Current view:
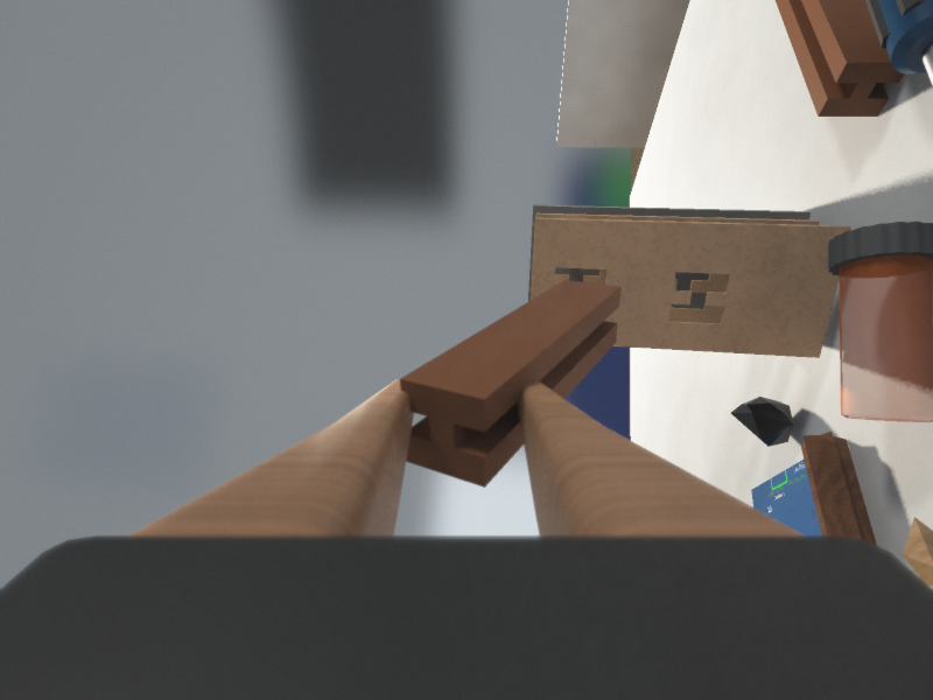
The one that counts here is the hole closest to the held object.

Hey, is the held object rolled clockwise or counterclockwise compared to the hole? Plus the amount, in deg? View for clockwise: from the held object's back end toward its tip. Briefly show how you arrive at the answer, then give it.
Across its tip, its midline runs from (563, 307) to (618, 314)
Matched to the hole, that would run from (563, 306) to (618, 315)
So it's rolled about 1° counterclockwise
So: 1° counterclockwise
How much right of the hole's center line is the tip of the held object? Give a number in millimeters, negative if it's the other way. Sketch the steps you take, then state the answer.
Tip at (590, 311), hole at (579, 293)
Gap along the axis ≈ 35.2 mm
Pushed straight in, it lands at (584, 291)
Its miss has a component of 4.8 px right
Scale that way ≈ 2.26 px/mm
Offset = 4.8 / 2.26 = 2.1 mm
So: 2.1
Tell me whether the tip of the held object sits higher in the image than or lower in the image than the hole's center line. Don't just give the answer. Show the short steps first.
Tip at (590, 311), hole at (579, 293)
Gap along the axis ≈ 35.2 mm
Pushed straight in, it lands at (584, 291)
Its miss has a component of 2.0 px up in the image
Scale that way ≈ 2.18 px/mm
Offset = 2.0 / 2.18 = 0.9 mm
So: Higher
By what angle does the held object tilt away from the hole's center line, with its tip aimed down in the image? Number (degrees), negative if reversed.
-3
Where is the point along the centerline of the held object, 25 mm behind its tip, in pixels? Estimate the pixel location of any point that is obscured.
(567, 329)
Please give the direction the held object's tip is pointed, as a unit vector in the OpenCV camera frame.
[0.50, -0.32, 0.80]
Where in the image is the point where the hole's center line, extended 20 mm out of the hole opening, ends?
(581, 303)
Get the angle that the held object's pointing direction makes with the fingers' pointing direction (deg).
30
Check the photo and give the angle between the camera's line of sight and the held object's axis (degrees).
24
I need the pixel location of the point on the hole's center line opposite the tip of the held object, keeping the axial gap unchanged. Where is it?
(584, 313)
